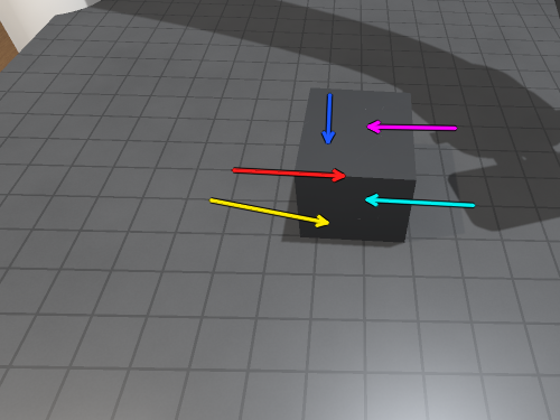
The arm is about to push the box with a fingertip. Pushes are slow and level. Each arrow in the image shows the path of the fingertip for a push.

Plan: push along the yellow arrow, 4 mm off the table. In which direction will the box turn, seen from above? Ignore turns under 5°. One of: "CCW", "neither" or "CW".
CCW
